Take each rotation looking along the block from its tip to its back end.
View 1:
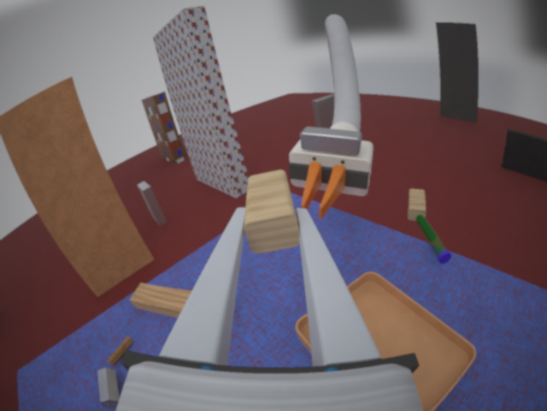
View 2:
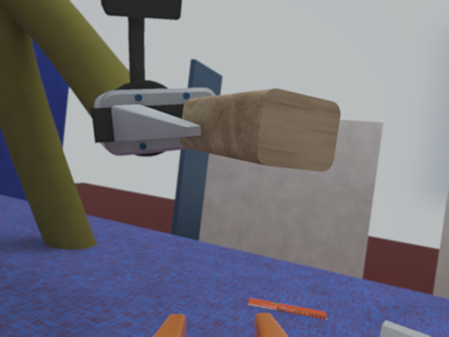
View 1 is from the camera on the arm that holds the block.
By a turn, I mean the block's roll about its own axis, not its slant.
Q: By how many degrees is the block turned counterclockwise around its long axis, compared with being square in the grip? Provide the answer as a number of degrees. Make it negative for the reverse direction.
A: -12

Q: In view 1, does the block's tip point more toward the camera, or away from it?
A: away

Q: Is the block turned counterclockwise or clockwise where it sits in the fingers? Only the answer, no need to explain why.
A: clockwise
